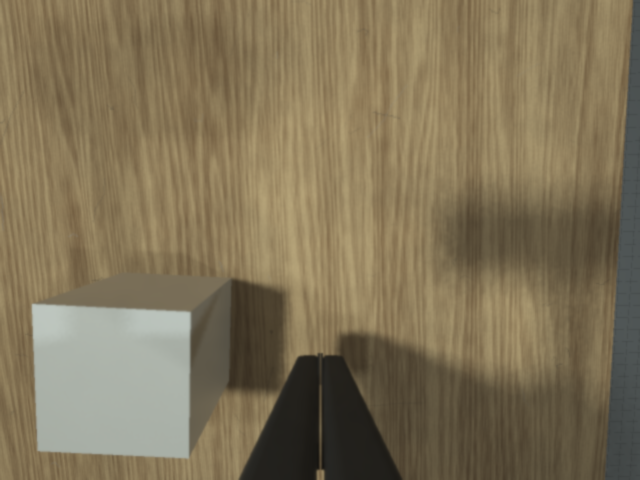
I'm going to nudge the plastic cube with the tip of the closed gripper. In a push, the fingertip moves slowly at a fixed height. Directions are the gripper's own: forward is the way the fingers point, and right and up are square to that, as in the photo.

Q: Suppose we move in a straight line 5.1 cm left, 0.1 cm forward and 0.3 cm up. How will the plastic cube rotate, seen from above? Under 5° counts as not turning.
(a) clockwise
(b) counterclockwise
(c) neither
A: c

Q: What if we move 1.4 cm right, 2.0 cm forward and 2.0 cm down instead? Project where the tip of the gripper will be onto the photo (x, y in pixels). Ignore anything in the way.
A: (352, 366)

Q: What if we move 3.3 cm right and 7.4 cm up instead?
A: (440, 152)

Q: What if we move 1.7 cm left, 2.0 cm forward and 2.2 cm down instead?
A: (281, 371)
